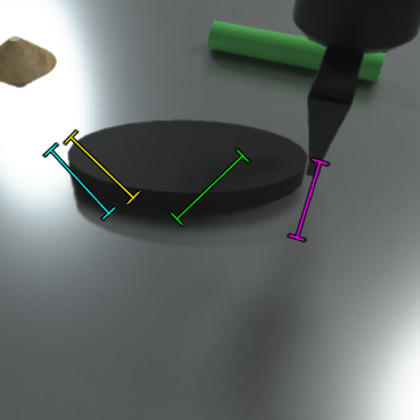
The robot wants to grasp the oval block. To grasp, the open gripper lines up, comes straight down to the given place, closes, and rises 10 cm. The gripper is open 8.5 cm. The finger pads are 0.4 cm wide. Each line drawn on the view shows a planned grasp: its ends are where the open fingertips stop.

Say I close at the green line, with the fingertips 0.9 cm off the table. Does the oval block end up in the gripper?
No.
